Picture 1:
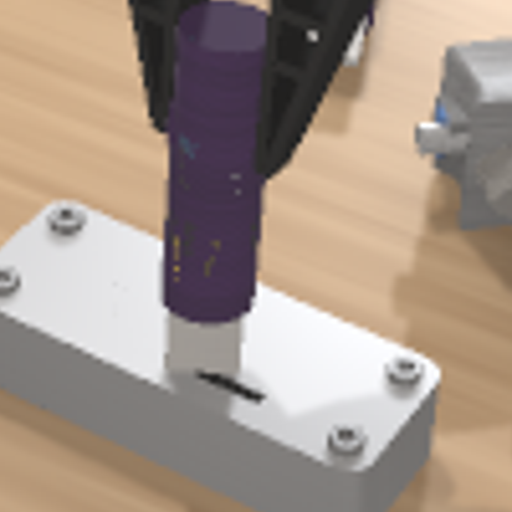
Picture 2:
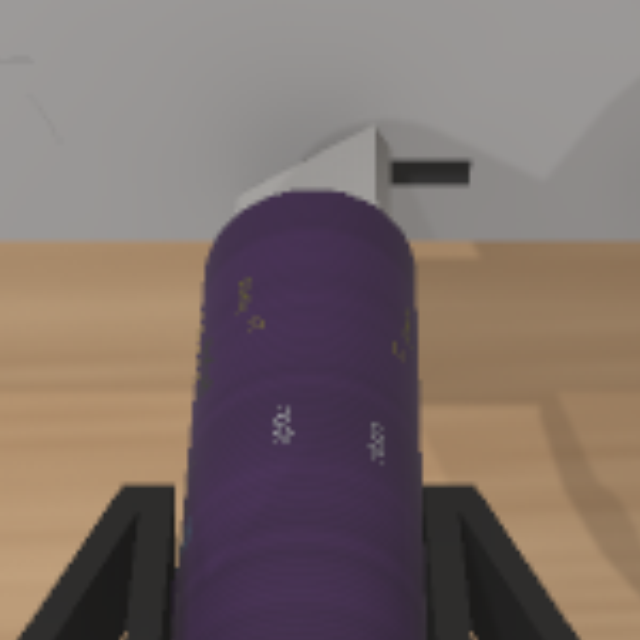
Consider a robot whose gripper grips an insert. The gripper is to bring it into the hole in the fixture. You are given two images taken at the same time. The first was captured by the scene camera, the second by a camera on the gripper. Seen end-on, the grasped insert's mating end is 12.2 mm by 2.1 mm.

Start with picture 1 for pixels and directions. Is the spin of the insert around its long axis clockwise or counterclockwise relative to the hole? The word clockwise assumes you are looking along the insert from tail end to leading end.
counterclockwise

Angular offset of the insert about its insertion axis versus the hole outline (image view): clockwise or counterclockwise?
counterclockwise

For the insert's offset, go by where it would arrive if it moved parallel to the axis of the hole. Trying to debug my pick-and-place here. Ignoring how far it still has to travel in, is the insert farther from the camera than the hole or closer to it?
Farther

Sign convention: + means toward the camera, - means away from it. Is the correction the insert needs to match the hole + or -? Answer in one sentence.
The correction is +.

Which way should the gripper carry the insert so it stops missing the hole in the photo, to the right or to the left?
It should carry it to the right.

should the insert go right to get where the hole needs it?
yes

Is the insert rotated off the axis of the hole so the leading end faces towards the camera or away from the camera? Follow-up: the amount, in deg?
towards, 4.7 degrees

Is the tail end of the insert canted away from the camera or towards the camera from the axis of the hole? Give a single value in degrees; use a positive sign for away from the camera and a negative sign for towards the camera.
4.7

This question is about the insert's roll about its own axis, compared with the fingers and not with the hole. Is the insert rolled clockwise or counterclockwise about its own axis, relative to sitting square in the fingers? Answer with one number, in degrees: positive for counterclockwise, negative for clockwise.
31.5

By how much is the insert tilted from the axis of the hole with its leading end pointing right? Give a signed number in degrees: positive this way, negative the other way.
-1.6
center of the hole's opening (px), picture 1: (229, 384)
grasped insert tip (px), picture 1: (201, 368)
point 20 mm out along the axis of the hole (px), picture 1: (233, 293)
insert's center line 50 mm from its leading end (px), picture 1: (221, 114)
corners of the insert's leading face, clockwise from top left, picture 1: (166, 362), (237, 366), (237, 374), (166, 370)
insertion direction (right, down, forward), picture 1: [-0.07, 0.77, 0.63]
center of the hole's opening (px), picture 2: (386, 172)
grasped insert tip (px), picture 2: (313, 170)
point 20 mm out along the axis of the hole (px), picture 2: (393, 340)
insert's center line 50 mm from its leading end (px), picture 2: (300, 599)
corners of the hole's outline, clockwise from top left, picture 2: (303, 159), (470, 159), (469, 186), (303, 185)
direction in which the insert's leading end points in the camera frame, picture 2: [0.02, -0.59, 0.81]
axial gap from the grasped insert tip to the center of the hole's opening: 0.04 cm
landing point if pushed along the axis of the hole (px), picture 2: (313, 167)
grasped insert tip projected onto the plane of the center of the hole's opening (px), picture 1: (201, 369)
